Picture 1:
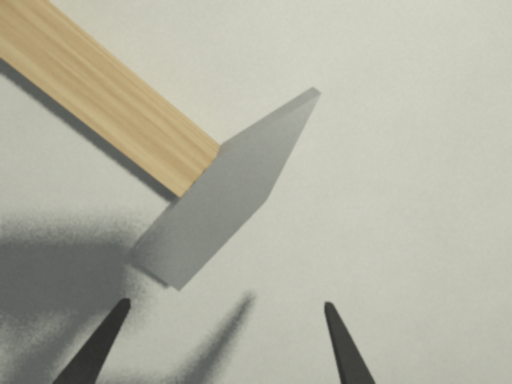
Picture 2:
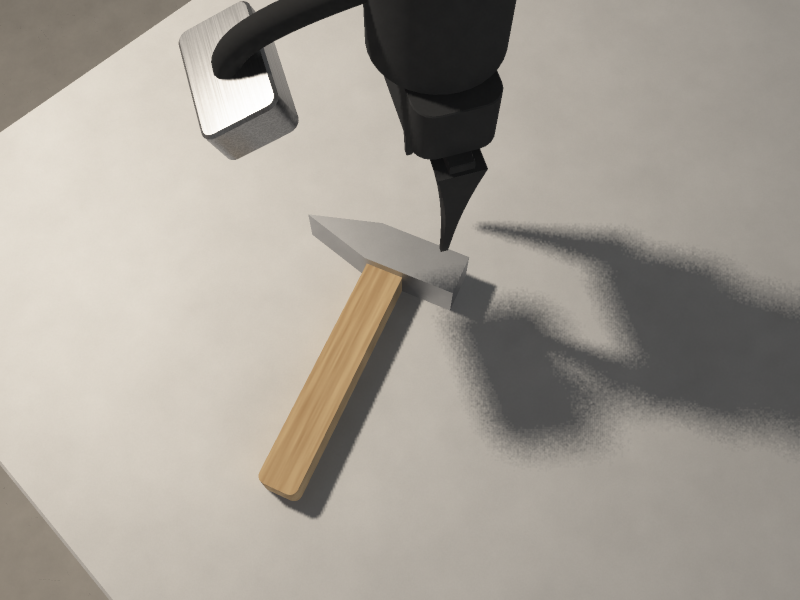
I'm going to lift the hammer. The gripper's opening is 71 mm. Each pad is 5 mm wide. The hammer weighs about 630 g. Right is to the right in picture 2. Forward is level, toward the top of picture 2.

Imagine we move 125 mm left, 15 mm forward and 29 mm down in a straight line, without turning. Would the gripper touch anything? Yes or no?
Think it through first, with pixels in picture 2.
Path of the gripper's tip: (425, 200) to (237, 202)
Height above the table: 70 mm to 42 mm
Nothing is in the way.
Answer: No
